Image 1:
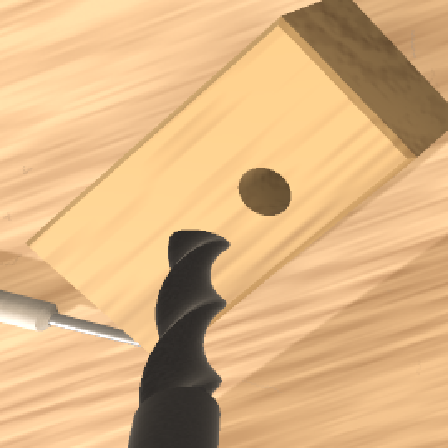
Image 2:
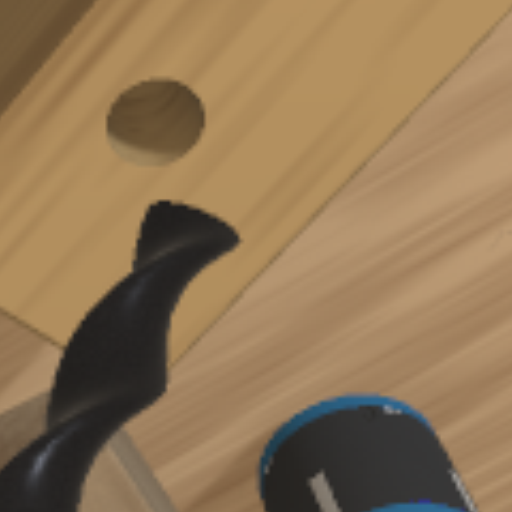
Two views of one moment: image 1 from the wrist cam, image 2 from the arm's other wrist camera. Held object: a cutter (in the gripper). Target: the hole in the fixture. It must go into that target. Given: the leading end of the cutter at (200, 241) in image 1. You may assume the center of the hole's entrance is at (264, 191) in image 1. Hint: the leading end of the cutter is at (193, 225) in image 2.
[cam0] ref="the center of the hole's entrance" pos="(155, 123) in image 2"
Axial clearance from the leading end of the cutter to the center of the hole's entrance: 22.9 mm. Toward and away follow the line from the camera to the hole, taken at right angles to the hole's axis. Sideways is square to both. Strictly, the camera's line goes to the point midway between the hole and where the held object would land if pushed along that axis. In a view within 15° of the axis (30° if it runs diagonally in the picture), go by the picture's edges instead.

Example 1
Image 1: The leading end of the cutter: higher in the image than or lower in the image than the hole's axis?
lower

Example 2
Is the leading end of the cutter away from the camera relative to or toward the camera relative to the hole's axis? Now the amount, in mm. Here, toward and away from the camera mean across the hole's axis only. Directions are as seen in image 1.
toward, 0.2 mm

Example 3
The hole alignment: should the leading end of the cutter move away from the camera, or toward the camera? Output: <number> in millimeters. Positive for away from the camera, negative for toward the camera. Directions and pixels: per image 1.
0.2

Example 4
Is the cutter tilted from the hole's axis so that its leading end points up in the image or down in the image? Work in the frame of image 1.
up

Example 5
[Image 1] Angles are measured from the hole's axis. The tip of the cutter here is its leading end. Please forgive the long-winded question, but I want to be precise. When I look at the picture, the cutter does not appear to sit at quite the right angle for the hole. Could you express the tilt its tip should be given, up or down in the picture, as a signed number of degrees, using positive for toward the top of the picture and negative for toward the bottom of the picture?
-17°

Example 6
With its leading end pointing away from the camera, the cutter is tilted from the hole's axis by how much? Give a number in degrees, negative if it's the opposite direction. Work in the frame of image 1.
24
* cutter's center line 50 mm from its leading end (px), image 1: (181, 384)
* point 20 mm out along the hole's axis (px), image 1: (206, 232)
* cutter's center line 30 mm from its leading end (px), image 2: (91, 412)
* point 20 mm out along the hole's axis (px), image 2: (193, 212)
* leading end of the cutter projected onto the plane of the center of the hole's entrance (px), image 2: (149, 121)
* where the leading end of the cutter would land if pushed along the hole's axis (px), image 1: (267, 193)
